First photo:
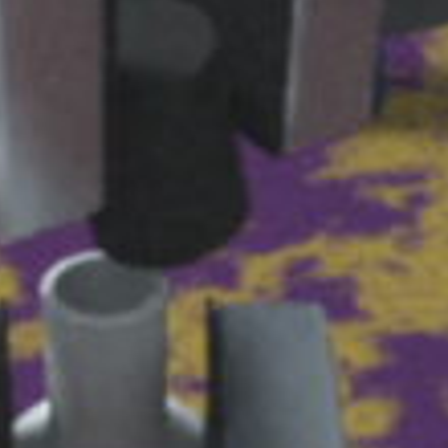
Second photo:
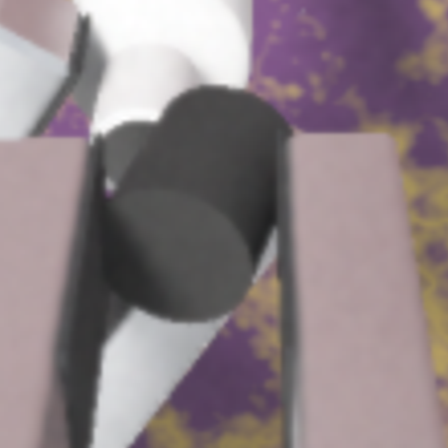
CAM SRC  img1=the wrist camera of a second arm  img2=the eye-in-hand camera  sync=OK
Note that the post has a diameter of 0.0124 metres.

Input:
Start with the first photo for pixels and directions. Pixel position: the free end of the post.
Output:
(103, 284)
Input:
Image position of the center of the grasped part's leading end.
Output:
(170, 214)
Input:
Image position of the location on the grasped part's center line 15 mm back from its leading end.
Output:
(140, 99)
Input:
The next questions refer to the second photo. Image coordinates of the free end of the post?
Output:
(141, 156)
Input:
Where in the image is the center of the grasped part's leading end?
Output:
(227, 147)
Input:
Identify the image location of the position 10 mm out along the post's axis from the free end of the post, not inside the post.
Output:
(134, 205)
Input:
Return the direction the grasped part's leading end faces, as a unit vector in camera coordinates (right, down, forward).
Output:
[0.24, -0.51, 0.83]
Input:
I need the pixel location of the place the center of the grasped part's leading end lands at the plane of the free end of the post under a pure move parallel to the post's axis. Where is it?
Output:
(227, 133)
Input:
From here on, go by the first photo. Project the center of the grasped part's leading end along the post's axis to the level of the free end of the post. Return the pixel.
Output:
(170, 240)
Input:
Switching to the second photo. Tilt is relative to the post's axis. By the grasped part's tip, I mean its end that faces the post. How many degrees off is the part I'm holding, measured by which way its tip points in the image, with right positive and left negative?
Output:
14°
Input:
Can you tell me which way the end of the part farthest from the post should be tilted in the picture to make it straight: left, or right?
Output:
Right
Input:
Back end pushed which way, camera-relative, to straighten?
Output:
Toward the camera.
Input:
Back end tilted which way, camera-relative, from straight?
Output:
Away from the camera.
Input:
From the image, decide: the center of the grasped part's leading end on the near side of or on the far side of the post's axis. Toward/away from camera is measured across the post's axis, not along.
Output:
Near side
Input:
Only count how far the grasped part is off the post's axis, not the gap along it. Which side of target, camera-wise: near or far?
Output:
Near.
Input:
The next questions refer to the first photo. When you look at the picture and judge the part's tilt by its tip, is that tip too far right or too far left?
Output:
The tip is too far right.
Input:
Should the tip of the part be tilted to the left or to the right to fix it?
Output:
The tip should be tilted to the left.
